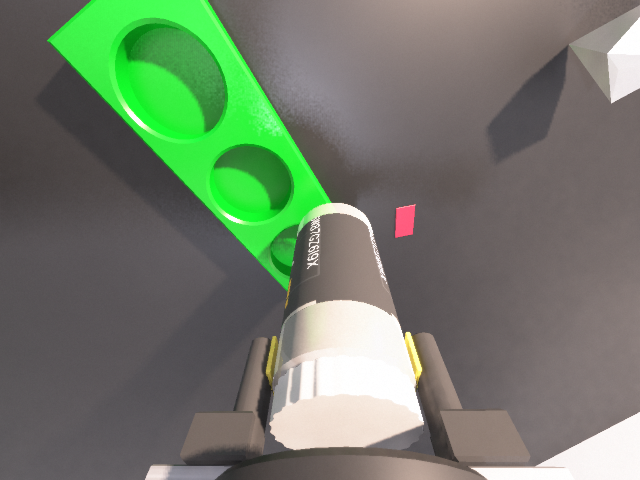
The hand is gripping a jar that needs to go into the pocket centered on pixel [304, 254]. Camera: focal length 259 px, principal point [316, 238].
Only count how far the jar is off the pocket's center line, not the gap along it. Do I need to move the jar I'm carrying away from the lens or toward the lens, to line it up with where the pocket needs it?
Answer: I need to move it away from the lens.

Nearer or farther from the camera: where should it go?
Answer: farther

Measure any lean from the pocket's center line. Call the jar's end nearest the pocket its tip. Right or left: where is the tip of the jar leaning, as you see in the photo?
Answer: right

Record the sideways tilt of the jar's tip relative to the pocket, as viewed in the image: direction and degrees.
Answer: Right, 10°

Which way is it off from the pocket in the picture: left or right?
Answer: Right
